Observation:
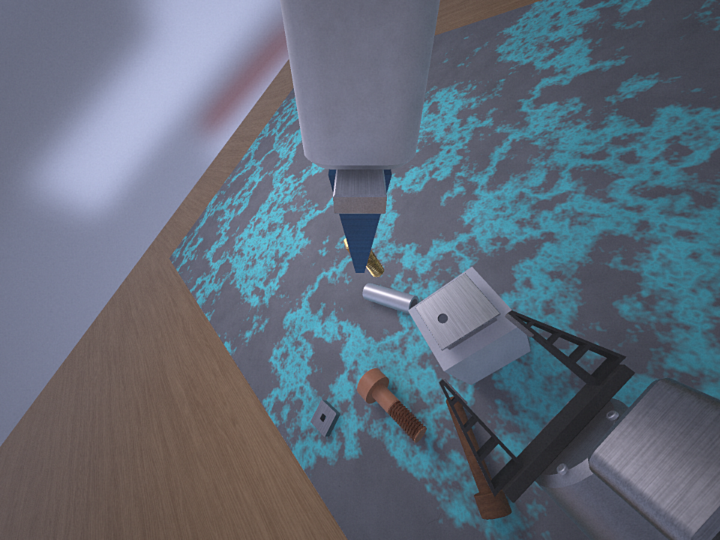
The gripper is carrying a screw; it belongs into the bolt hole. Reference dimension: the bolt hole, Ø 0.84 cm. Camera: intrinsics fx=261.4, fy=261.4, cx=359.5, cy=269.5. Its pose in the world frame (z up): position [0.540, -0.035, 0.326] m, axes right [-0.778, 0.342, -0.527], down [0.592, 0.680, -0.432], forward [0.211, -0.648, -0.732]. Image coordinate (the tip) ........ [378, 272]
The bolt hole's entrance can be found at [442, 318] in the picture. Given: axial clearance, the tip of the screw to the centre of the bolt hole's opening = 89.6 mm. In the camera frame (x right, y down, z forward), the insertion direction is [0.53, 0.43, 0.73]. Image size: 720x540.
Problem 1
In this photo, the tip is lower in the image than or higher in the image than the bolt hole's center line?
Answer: Higher
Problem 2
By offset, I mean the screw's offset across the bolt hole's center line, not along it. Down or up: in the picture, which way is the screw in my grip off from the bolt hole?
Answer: up
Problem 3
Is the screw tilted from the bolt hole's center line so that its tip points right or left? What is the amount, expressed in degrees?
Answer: Left, 4 degrees
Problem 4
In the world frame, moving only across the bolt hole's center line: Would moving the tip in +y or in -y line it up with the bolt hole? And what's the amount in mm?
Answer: +y, 7.1 mm
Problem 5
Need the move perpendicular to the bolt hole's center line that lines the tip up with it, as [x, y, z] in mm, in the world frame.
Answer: [-8.9, 7.1, 0.0]
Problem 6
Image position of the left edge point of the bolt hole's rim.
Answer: [437, 319]
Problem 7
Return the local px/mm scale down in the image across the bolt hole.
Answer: 1.2
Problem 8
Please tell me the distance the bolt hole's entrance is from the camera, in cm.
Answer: 22.7 cm
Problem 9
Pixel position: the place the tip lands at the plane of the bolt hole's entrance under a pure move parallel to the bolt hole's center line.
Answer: [429, 317]
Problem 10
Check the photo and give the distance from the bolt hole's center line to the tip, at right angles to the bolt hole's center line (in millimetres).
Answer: 11.4 mm
